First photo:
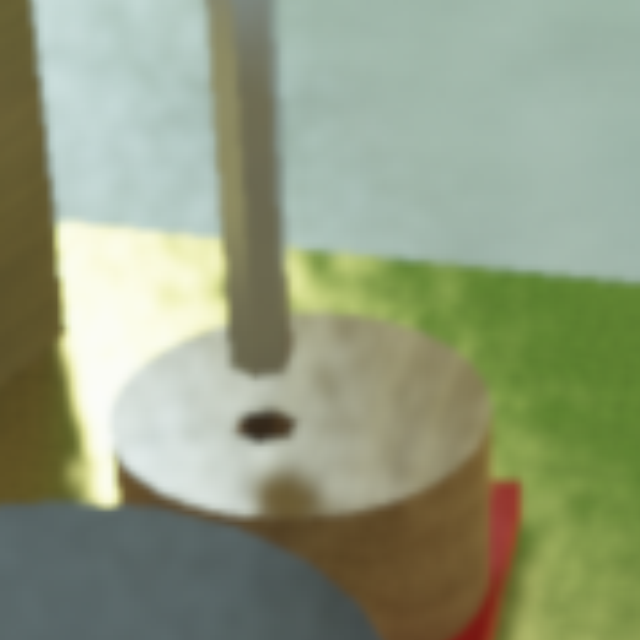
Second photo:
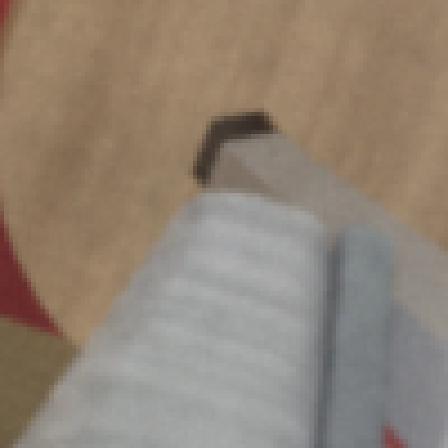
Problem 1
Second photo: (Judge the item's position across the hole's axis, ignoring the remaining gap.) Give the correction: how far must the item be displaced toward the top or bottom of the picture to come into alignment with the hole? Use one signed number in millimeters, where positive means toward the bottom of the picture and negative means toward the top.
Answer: -0.6 mm
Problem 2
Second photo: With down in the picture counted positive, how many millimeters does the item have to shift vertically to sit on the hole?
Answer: -0.6 mm
